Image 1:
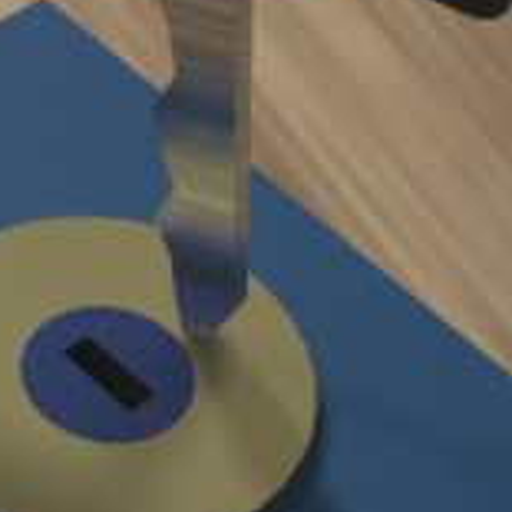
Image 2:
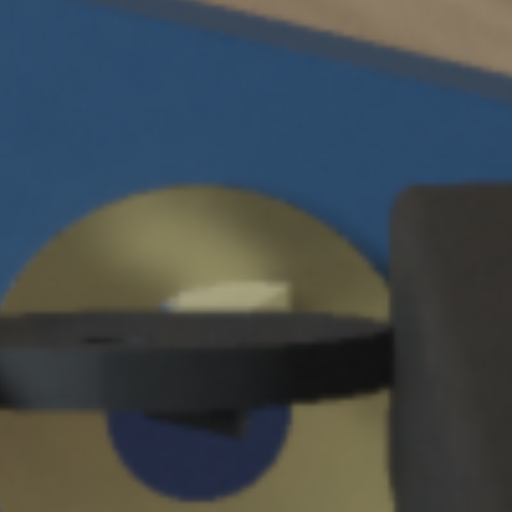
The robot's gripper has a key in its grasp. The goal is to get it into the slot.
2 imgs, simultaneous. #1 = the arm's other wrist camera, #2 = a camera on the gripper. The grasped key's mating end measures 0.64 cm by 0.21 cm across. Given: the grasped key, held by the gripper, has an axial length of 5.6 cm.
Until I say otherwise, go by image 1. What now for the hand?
Swing the key's tail end 10° to the right and 8° nearer to the camera, pivoting on its tip. Turn it 15° clockwise, as seen from its tail end. Move the key 0.006 m to the left and 0.006 m nearer to the camera. Then push it straight in.
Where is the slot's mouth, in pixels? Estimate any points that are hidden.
(108, 373)
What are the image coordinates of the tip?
(200, 326)
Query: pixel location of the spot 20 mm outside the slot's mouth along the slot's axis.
(144, 165)
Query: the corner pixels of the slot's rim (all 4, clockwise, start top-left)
(61, 352), (87, 335), (155, 394), (129, 413)
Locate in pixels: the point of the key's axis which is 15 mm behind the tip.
(200, 147)
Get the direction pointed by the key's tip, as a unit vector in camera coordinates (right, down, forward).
[0.00, 0.68, 0.74]
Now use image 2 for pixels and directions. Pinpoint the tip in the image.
(247, 298)
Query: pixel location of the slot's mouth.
(198, 410)
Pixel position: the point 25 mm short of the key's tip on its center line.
(192, 329)
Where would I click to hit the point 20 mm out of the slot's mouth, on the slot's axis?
(222, 469)
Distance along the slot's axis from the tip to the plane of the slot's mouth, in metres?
0.000 m
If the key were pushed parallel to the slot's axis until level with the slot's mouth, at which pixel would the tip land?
(246, 297)
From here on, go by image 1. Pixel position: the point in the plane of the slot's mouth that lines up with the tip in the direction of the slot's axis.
(200, 330)
